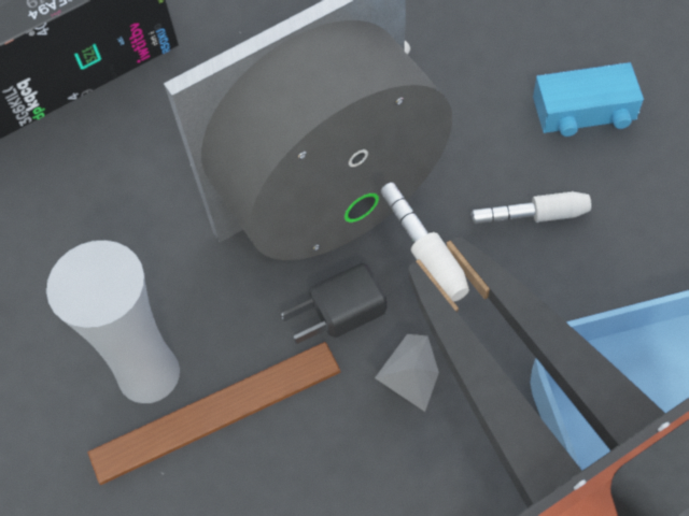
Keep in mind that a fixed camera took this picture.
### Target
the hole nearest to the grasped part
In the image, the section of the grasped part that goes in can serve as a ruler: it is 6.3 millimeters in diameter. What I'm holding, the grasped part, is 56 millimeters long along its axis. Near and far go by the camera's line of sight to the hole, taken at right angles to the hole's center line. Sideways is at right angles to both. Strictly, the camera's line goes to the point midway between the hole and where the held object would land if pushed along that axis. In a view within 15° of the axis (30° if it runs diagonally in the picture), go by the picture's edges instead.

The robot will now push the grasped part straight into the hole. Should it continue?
Not yet. Tilt the grasped part's tail end 4° to the right and 3° away from the viewer, pivoting on its tip. Move the grasped part 2 mm to the left and 4 mm away from the viewer. Then guide it straight in.
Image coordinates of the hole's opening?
[358, 158]
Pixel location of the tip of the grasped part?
[386, 187]
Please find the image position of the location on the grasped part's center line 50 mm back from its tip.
[451, 283]
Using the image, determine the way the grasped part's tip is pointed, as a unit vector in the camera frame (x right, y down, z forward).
[-0.47, -0.75, 0.46]
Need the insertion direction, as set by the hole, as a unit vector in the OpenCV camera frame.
[-0.54, -0.72, 0.43]
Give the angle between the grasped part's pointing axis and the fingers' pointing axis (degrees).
5°
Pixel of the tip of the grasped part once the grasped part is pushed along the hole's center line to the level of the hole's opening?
[358, 151]
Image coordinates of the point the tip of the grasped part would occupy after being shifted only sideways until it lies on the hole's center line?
[386, 193]
